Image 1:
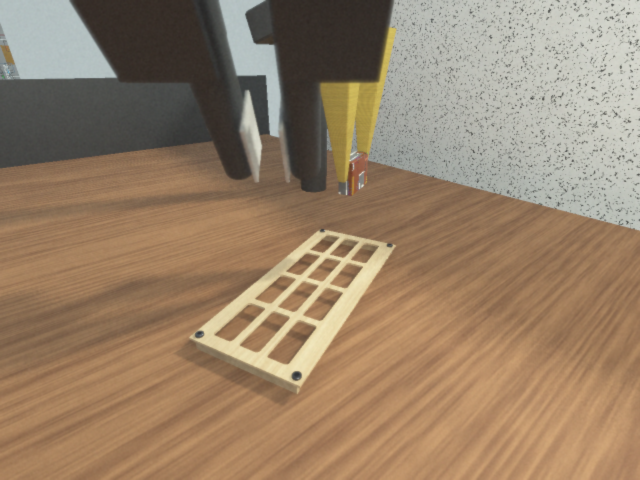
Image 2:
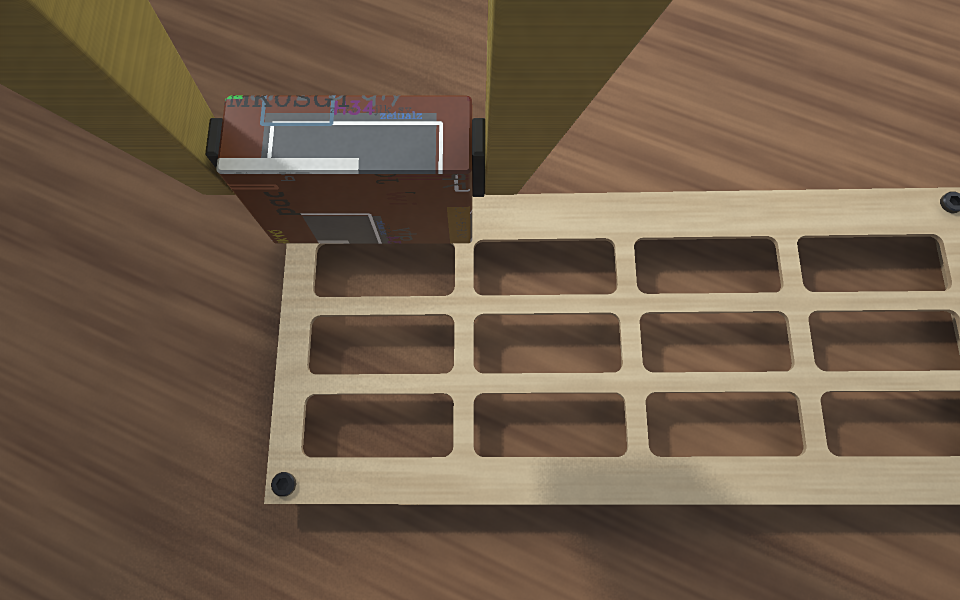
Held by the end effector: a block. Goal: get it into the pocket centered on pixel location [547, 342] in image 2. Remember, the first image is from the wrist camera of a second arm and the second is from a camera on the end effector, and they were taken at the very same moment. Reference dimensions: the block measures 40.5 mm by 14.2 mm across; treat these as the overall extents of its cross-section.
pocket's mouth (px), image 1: [324, 268]
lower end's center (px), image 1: [353, 188]
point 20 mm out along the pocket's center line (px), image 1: [324, 251]
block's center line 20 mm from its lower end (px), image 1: [353, 168]
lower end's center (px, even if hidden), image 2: [374, 212]
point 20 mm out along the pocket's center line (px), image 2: [552, 326]
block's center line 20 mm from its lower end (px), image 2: [357, 166]
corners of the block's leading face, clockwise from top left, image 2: [280, 182], [470, 182], [470, 242], [275, 242]
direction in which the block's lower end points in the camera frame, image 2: [0.00, 0.29, 0.96]
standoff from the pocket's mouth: 74.2 mm
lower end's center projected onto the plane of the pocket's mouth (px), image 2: [416, 308]
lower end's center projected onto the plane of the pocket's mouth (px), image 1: [350, 253]
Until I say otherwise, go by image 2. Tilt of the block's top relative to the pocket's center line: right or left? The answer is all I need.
right
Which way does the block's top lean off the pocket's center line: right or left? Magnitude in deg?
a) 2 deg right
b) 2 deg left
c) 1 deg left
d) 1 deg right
a
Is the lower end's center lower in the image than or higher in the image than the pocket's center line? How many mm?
11.2 mm higher
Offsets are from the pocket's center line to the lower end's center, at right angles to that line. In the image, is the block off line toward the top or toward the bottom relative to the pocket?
Toward the top
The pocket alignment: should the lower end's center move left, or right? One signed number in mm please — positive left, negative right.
-40.2
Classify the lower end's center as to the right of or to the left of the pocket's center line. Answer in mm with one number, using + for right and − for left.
-40.2
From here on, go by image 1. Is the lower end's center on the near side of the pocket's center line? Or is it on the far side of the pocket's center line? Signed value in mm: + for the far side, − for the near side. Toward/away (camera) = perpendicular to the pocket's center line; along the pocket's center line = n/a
32.3
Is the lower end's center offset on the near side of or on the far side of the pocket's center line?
far side
